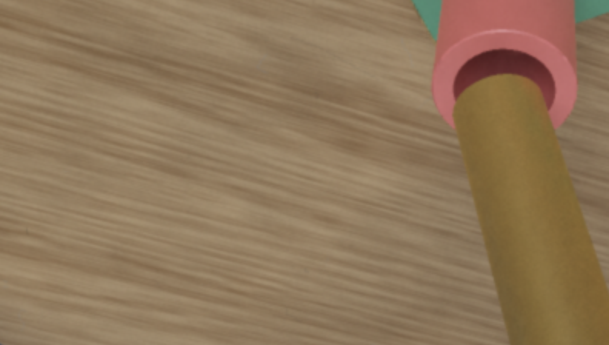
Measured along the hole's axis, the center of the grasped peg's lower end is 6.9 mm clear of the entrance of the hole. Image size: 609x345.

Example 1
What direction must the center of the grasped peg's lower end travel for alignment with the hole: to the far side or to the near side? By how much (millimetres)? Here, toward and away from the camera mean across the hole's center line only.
2 mm to the far side
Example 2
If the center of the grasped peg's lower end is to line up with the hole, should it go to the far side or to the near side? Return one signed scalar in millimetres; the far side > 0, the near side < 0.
2
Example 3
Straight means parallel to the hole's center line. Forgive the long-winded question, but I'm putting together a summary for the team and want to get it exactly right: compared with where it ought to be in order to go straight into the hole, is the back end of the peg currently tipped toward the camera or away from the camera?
Away
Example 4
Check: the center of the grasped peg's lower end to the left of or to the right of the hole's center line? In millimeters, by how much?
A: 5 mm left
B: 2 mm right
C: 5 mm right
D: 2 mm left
D
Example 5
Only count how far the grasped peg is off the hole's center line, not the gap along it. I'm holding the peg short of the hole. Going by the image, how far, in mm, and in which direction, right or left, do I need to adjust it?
2 mm, right
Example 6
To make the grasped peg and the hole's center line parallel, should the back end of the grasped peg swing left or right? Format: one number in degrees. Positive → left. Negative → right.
14.1
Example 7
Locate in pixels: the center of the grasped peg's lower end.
(496, 101)
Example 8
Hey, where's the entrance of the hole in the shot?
(504, 90)
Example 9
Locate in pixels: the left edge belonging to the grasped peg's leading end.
(460, 105)
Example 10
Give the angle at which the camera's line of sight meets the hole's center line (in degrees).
37.5
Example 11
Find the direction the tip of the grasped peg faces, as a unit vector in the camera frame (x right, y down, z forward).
[-0.25, -0.65, 0.71]
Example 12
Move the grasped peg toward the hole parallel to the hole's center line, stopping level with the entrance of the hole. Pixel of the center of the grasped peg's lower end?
(497, 81)
